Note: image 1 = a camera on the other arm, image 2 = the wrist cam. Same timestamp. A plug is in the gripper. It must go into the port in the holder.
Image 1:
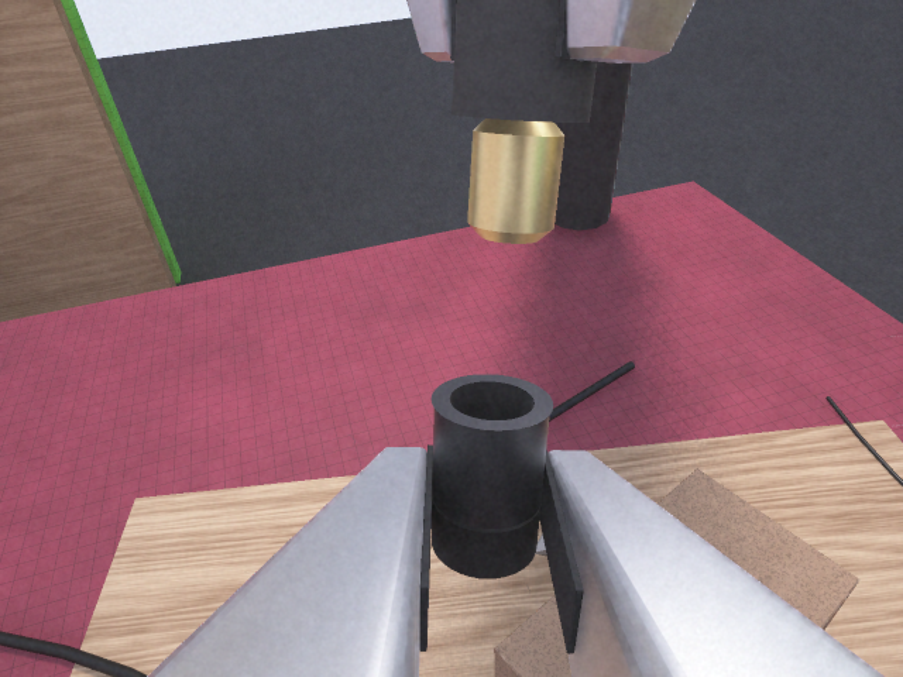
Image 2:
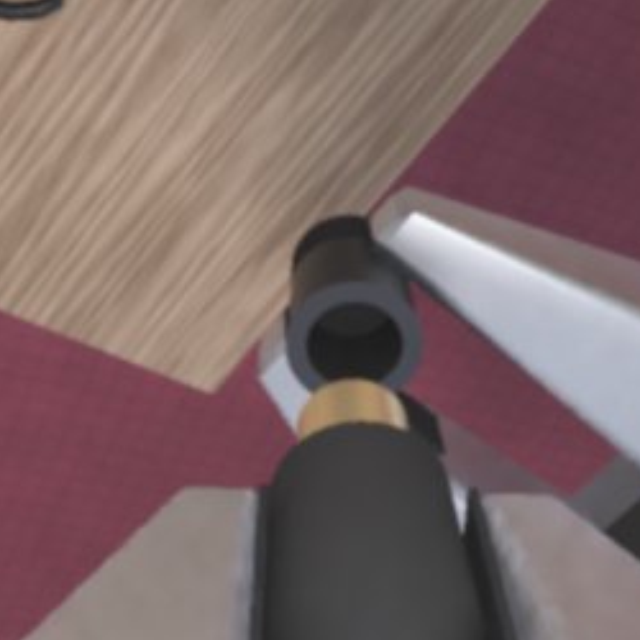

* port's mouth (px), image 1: (492, 400)
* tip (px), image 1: (509, 236)
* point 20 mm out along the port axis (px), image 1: (500, 254)
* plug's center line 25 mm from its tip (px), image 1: (529, 11)
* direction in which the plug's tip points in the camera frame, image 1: [-0.05, 0.93, 0.38]
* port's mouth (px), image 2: (354, 345)
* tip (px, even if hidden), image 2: (351, 420)
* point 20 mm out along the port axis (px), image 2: (361, 435)
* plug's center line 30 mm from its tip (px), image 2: (372, 622)
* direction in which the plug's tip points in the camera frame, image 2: [-0.01, -0.39, 0.92]
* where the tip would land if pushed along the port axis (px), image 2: (344, 325)
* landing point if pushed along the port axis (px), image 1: (499, 391)
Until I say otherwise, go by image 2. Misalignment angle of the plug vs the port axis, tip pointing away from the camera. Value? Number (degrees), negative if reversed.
1
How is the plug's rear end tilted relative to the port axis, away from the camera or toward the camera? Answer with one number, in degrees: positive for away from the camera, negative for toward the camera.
-1
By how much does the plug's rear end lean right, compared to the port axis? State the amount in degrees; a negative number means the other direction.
1
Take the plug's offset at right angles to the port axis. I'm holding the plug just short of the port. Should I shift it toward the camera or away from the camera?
I should shift it away from the camera.
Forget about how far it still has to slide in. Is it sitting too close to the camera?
Yes
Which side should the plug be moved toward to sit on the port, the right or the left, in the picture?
right
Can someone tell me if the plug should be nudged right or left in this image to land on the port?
It should be nudged right.
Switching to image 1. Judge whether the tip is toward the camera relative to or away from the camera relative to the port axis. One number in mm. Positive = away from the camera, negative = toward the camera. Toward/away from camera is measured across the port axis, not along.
2.7
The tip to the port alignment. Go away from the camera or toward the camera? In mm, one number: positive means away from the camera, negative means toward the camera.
-2.7
